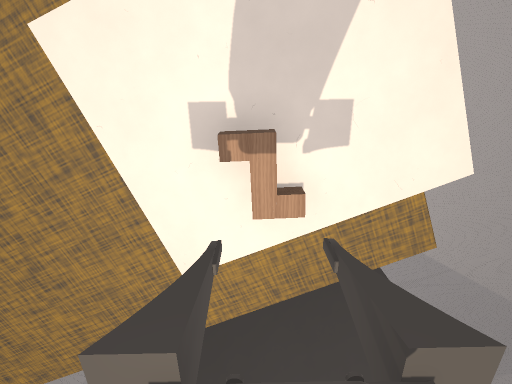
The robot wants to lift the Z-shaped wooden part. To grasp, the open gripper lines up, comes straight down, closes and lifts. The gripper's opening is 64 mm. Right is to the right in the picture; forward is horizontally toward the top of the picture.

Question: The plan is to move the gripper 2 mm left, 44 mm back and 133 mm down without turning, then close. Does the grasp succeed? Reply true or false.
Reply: false

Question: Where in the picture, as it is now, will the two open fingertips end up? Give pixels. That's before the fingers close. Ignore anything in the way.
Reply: (234, 216) and (289, 215)

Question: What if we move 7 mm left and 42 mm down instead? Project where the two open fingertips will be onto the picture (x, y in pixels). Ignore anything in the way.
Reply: (219, 216) and (301, 214)

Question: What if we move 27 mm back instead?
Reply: (223, 280) and (319, 278)
